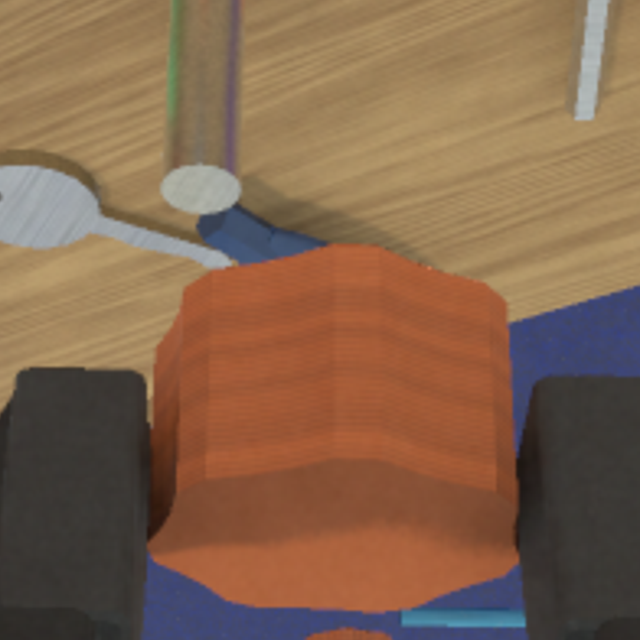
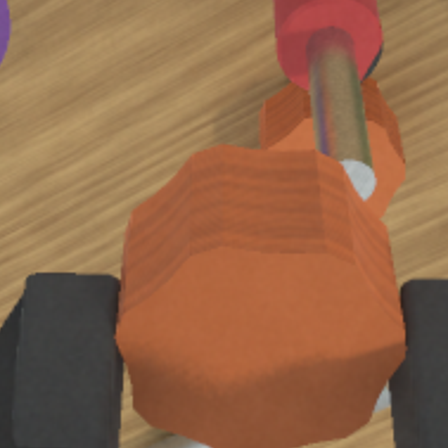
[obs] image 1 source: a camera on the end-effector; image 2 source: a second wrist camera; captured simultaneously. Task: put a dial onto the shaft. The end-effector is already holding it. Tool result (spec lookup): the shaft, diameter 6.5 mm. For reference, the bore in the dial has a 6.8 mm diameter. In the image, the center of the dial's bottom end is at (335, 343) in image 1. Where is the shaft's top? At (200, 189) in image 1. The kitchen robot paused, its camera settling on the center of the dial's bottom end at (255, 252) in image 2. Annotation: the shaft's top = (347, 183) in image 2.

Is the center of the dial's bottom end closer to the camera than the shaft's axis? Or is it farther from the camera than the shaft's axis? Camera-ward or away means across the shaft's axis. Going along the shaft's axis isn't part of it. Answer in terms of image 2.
Closer

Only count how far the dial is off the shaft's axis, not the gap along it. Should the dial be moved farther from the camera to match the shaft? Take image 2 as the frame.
Yes
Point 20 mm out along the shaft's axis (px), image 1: (192, 402)
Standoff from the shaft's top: 14.0 mm

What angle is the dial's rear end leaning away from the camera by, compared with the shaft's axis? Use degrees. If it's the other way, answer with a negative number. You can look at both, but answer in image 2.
-1.2
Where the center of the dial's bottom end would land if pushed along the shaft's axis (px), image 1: (334, 197)
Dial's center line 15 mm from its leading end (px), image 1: (336, 517)
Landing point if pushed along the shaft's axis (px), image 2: (253, 176)
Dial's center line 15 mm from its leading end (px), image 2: (258, 344)

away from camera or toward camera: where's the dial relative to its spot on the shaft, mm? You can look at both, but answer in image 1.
away from camera, 0.8 mm

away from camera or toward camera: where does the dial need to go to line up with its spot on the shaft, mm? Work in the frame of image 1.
toward camera, 0.8 mm
